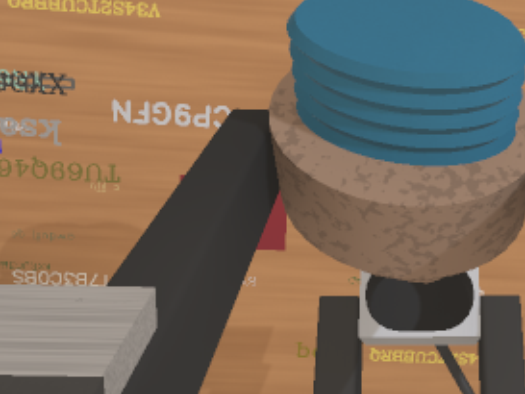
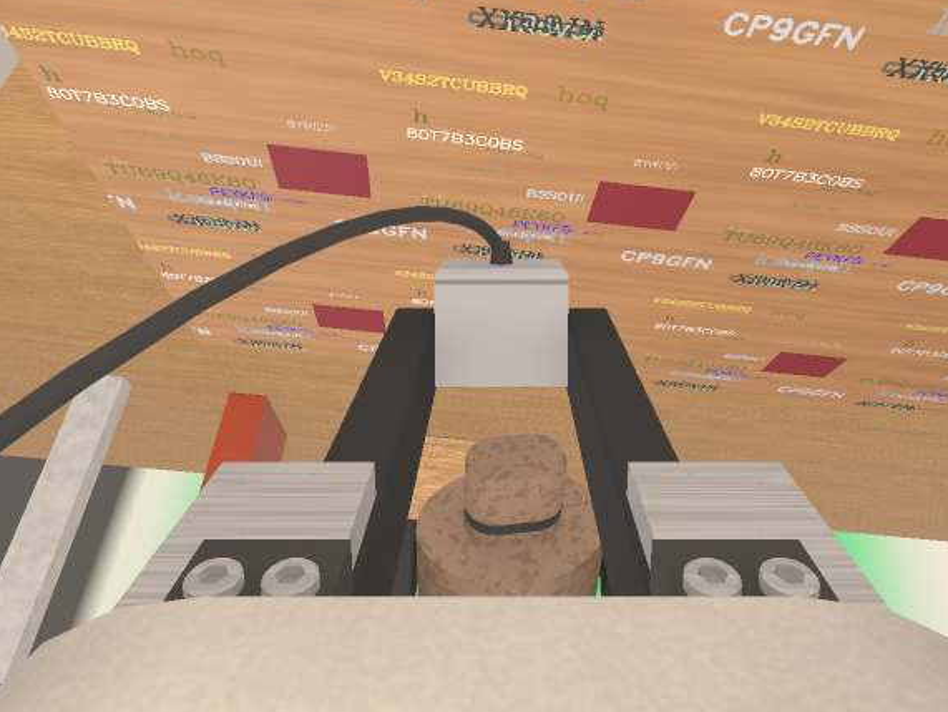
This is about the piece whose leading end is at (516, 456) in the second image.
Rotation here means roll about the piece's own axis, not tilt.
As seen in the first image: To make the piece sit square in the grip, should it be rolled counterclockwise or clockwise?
counterclockwise
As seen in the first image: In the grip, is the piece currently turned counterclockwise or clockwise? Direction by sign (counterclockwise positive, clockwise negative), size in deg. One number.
-9.9
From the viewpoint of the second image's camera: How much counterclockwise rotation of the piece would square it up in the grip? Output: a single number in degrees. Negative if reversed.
-9.9
